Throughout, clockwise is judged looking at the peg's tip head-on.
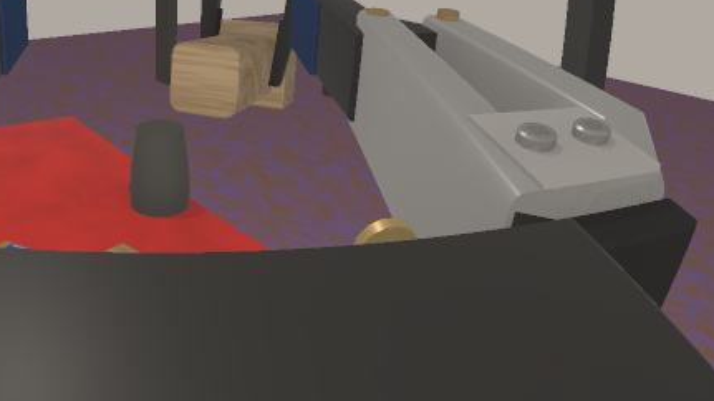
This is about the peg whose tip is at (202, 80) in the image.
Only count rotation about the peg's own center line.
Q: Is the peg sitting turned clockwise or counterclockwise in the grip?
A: counterclockwise

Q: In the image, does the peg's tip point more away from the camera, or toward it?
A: toward

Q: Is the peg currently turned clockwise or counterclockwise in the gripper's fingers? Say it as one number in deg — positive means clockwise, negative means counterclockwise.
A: -6
